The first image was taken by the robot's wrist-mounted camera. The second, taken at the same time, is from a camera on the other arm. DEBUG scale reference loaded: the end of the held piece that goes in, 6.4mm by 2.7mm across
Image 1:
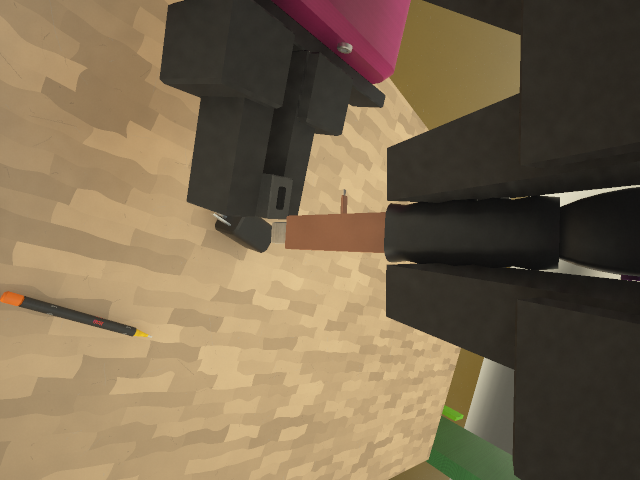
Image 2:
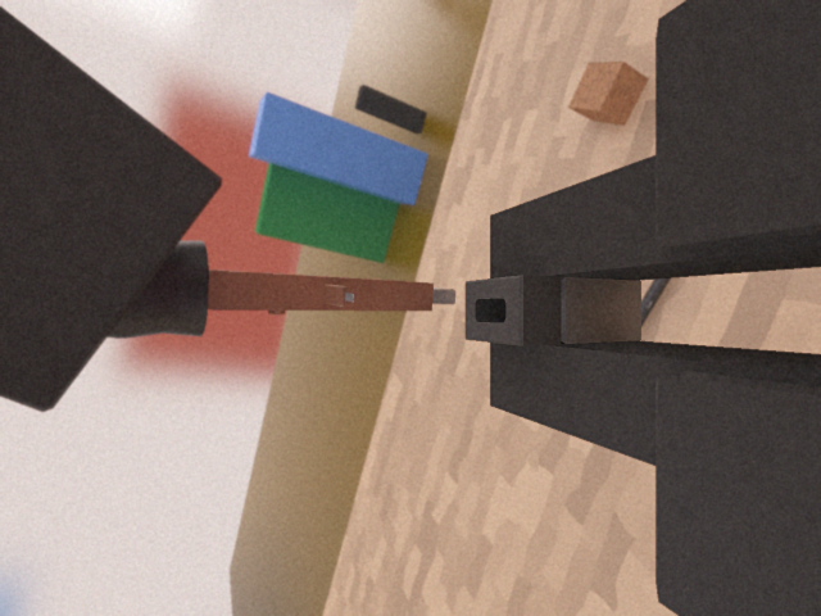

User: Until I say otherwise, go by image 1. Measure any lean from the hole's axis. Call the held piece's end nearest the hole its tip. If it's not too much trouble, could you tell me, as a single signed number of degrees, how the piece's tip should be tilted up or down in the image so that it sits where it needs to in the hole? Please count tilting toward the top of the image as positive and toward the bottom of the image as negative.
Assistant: +10°
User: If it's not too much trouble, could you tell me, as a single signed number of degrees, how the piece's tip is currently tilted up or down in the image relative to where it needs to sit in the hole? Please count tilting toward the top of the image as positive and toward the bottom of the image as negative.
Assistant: -10°
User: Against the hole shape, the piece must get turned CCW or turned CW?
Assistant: CCW
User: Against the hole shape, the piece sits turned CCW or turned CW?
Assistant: CW
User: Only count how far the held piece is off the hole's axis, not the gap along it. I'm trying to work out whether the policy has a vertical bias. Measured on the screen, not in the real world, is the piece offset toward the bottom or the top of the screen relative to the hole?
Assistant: Bottom
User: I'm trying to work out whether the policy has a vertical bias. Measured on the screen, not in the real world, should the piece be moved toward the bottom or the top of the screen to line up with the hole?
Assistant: Top
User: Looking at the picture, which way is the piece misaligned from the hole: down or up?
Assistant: Down
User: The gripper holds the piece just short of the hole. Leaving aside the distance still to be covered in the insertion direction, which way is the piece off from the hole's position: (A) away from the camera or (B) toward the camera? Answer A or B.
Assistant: B
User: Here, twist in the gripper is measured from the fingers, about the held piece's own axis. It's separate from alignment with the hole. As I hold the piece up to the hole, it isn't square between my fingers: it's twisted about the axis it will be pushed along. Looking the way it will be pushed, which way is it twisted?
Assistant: Clockwise
